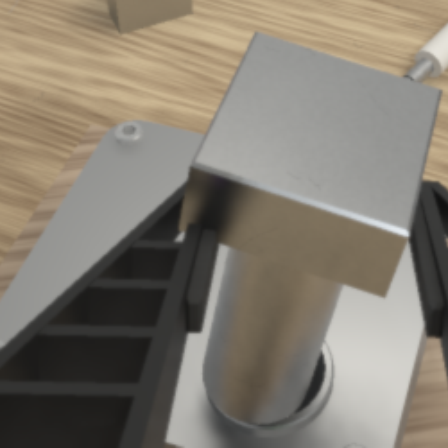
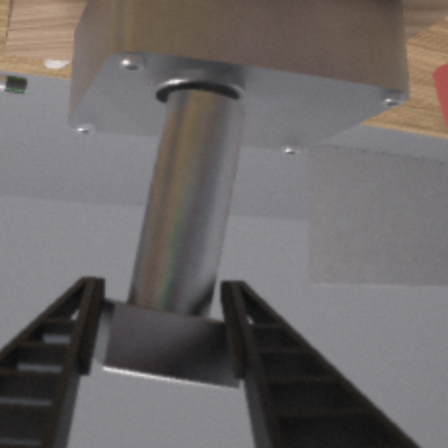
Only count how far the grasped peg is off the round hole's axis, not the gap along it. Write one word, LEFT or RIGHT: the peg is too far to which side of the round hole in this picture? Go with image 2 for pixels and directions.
RIGHT

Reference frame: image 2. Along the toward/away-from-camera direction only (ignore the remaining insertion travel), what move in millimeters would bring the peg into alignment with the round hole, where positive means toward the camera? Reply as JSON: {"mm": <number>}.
{"mm": -2.7}

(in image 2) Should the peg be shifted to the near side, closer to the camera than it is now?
No

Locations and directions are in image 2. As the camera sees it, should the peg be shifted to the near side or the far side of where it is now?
the far side

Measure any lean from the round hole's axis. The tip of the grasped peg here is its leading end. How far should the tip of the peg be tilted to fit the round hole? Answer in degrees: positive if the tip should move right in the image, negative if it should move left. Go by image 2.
-10°
